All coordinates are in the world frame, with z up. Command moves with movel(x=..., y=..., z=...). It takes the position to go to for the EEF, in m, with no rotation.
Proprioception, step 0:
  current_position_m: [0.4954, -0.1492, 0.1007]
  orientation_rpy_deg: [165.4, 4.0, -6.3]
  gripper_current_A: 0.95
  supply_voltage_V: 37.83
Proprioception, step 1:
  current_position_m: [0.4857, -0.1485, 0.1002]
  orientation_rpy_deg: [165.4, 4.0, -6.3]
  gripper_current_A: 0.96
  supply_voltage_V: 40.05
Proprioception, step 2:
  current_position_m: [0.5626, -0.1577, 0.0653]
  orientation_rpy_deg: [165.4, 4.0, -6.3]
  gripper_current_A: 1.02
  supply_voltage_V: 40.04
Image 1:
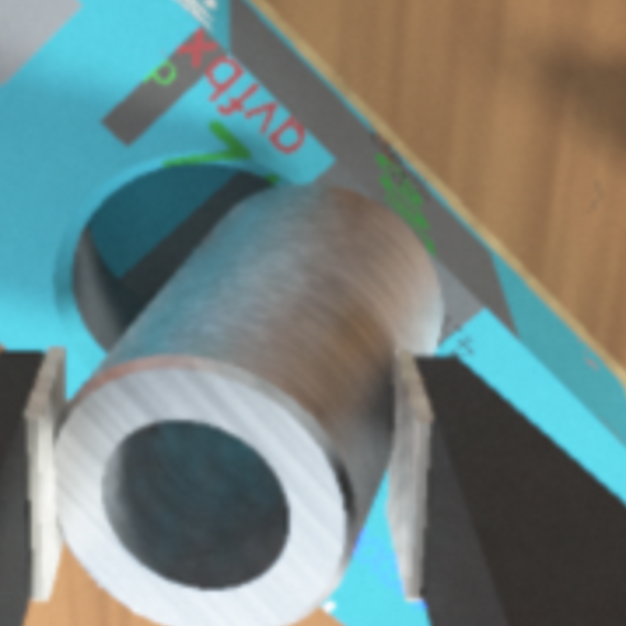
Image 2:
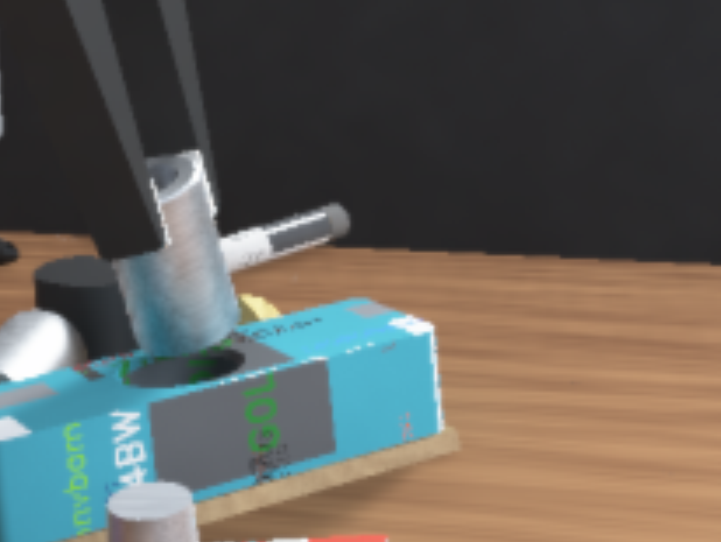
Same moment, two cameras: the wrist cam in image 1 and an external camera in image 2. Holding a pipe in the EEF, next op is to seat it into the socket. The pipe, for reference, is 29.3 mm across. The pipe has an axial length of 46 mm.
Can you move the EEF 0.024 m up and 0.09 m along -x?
movel(x=0.4726, y=-0.1577, z=0.0893)
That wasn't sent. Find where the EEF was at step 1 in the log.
[0.4857, -0.1485, 0.1002]
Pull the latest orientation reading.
[165.4, 4.0, -6.3]
